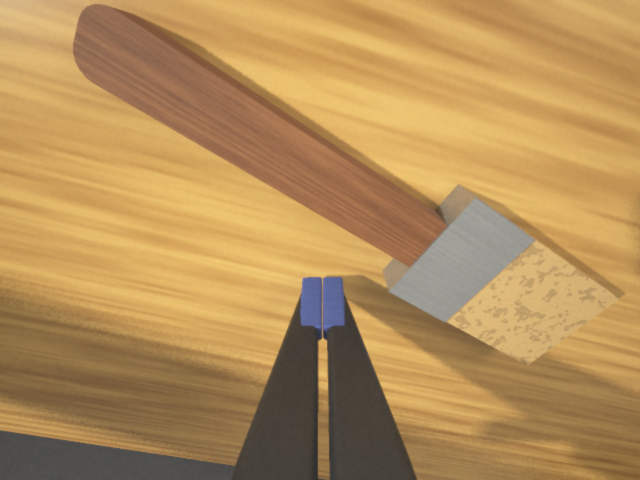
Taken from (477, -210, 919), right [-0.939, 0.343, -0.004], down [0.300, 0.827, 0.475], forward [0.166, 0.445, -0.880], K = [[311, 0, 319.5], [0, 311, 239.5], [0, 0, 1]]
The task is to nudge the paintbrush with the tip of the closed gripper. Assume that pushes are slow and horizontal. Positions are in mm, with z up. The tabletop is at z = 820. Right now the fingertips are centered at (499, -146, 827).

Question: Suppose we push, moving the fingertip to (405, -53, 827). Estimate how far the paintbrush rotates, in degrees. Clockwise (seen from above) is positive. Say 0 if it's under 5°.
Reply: 0

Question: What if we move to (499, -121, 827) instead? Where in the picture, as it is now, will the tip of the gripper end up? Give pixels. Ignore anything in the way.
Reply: (343, 330)
